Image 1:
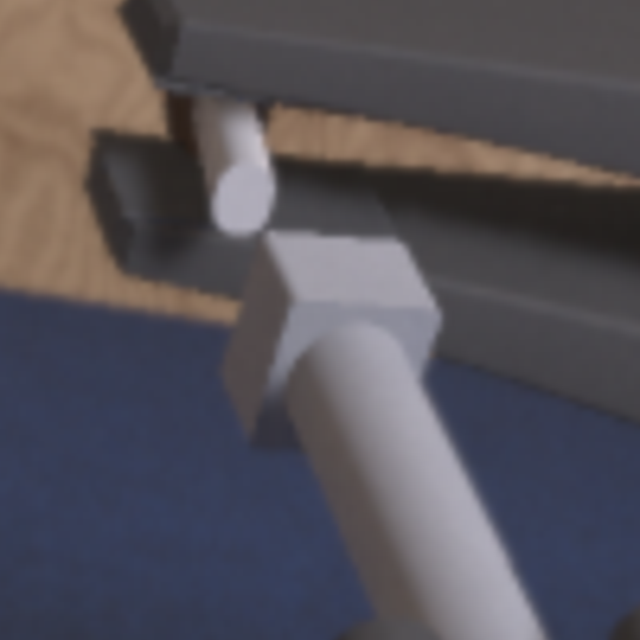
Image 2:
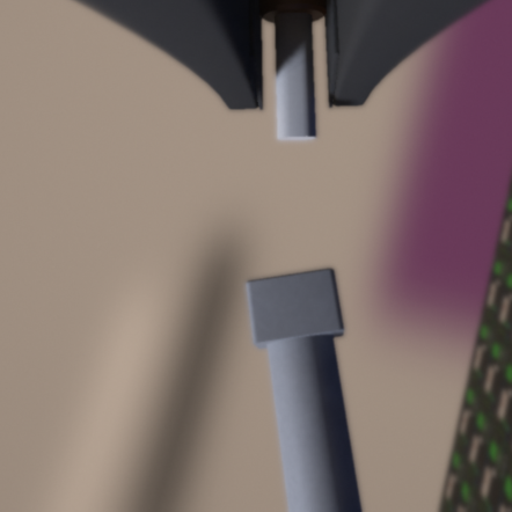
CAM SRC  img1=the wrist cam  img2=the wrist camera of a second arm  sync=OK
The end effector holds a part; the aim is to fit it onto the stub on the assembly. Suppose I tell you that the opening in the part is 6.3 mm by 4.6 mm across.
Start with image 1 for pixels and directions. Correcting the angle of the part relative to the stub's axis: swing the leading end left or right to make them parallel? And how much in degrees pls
7° right
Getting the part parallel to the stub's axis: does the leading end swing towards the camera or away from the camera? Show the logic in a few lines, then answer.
If it were straight, the part would be seen about 27° from end-on
It's seen about 39° from end-on
Its tail end leans 39 - 27 = 12° away from the camera, so its leading end points towards the camera
=> away
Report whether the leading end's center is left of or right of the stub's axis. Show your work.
Leading end at (310, 308), stub at (243, 199)
Gap along the axis ≈ 19.9 mm
Pushed straight on, it lands at (278, 188)
Its miss has a component of 36.1 px right
Scale that way ≈ 13.63 px/mm
Offset = 36.1 / 13.63 = 2.6 mm
=> right
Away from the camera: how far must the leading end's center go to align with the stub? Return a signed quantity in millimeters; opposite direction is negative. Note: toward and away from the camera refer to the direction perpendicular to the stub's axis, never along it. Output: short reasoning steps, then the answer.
Image 1: leading end at (310, 308), stub at (243, 199)
Image 2: leading end at (291, 279), stub at (296, 138)
Let g be the gap along the axis, d the offset away from image 1's camera, and s the offset to the right in image 1
s ≈ 2.7 mm
In image 1 it looks 8.1 mm out along the axis: 0.42 g + 0.91 d - 0.02 s = 8.1
In image 2 it looks 19.4 mm out along the axis: 0.99 g - 0.07 d - 0.13 s = 19.4
Solving: g = 19.9 mm, d = -0.2 mm
=> 0.2
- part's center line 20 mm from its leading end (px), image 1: (400, 499)
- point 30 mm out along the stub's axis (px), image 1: (289, 392)
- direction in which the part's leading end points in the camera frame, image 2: [-0.14, -0.91, 0.40]
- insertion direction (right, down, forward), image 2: [-0.02, -0.98, 0.21]
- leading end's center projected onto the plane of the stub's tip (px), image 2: (287, 136)
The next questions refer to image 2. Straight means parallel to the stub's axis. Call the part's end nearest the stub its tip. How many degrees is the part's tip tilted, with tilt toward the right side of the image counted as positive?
-7°
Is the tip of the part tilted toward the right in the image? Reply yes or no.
no
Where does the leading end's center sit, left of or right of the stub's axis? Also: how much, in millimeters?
1.4 mm left
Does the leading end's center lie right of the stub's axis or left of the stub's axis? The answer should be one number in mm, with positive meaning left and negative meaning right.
1.4
